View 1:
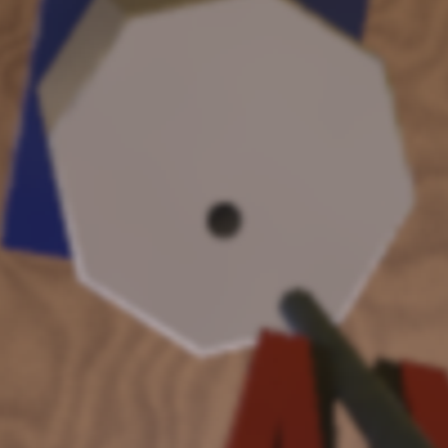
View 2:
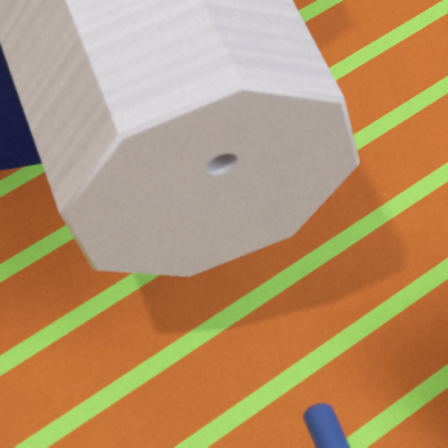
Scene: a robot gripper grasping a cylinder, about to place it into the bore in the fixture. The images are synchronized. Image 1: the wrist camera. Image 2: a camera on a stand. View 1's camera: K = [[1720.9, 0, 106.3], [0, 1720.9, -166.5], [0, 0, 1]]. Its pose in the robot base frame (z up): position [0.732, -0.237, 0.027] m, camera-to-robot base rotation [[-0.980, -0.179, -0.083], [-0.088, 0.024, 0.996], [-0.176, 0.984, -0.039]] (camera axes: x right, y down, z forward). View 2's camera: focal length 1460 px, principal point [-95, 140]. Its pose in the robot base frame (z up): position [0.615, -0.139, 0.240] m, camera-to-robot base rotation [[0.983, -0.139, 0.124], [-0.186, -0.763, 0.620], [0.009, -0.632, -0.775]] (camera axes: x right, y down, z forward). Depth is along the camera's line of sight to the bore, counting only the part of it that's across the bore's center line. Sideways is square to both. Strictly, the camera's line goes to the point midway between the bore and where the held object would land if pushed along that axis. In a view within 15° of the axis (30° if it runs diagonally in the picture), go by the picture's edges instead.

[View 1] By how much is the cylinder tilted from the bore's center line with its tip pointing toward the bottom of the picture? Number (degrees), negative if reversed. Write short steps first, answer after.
Tip at [296, 306]
30 mm back along its center line: [354, 383]
If it were straight, that would be at [355, 388]
The difference has a component of 5.3 px toward the top of the picture
At about 11.34 px/mm, that's 5.3 / 11.34 = 0.5 mm
Its tail end leans asin(0.5 / 30) = 1° that way, so its tip points toward the bottom of the picture
=> 1

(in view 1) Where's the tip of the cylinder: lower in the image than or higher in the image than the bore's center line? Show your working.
Tip at [296, 306], bore at [224, 220]
Gap along the axis ≈ 42.5 mm
Pushed straight in, it lands at [240, 226]
Its miss has a component of 6.4 px toward the bottom of the picture
Scale that way ≈ 7.68 px/mm
Offset = 6.4 / 7.68 = 0.8 mm
=> lower

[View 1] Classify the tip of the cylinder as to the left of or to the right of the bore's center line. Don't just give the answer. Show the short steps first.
Tip at [296, 306], bore at [224, 220]
Gap along the axis ≈ 42.5 mm
Pushed straight in, it lands at [240, 226]
Its miss has a component of 15.8 px right
Scale that way ≈ 7.58 px/mm
Offset = 15.8 / 7.58 = 2.1 mm
=> right
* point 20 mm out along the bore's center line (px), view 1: [246, 253]
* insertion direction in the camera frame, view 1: [-0.06, 0.03, 1.00]
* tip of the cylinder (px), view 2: [315, 408]
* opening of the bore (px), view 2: [222, 164]
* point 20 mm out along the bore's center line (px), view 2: [269, 270]
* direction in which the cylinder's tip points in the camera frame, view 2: [-0.22, -0.77, 0.60]
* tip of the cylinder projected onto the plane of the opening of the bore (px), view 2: [208, 164]
